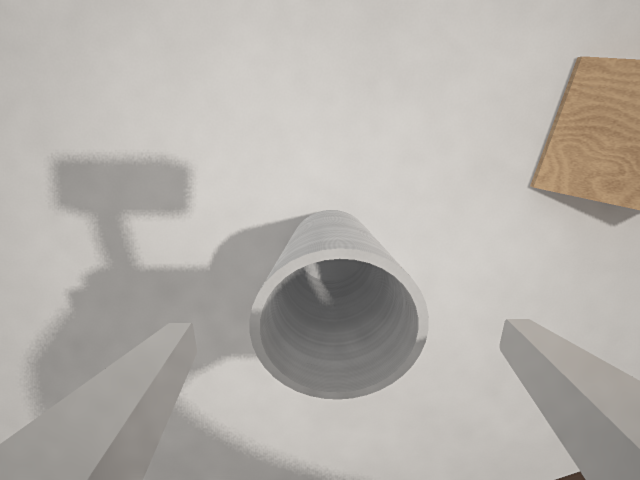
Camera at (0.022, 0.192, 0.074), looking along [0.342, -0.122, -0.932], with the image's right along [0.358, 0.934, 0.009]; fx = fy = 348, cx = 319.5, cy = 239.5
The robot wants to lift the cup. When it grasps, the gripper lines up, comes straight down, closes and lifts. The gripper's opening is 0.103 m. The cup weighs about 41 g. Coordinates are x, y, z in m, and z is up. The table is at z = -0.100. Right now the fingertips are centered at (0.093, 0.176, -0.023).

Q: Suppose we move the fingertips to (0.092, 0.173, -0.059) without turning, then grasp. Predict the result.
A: It's held firmly, and lifts cleanly.

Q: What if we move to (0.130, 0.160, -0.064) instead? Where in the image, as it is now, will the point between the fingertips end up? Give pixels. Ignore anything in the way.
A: (336, 351)

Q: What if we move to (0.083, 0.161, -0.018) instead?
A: (295, 334)
